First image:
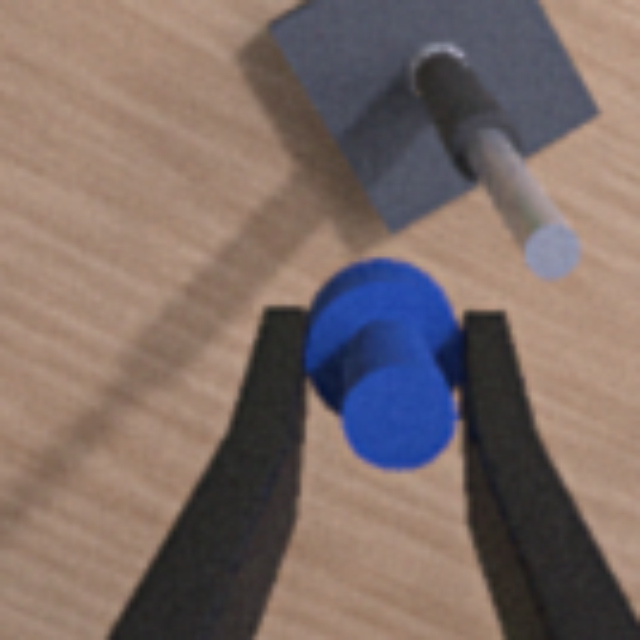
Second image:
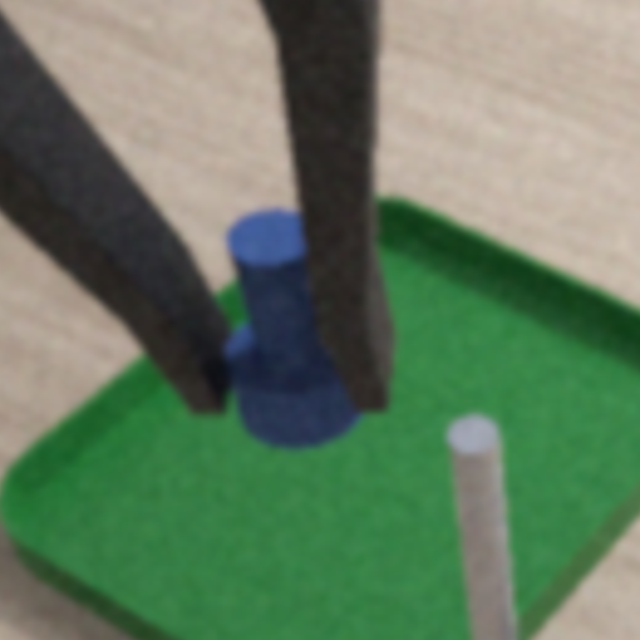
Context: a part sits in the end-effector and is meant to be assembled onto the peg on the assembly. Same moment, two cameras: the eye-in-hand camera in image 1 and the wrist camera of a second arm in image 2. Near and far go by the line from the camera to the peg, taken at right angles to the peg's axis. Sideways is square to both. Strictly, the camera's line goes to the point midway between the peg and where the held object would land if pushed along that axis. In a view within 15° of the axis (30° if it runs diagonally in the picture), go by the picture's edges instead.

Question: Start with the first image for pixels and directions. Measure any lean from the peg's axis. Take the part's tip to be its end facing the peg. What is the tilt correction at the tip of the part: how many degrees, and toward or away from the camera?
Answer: 2° toward the camera

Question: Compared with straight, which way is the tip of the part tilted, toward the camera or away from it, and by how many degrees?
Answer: Away from the camera, 2°

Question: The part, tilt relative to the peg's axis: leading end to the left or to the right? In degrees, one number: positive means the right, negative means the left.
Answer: -1
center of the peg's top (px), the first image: (552, 252)
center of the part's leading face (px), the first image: (379, 329)
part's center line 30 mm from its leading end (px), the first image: (398, 411)
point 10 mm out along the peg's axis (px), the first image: (567, 273)
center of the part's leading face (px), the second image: (302, 406)
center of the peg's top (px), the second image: (473, 434)
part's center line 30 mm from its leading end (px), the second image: (273, 249)
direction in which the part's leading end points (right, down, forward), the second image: [-0.03, 0.68, 0.73]
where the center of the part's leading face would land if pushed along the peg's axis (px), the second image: (314, 460)
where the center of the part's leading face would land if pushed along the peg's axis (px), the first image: (373, 299)

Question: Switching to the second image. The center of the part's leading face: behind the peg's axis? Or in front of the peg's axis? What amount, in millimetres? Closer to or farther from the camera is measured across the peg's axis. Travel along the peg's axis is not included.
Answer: in front, 0.6 mm
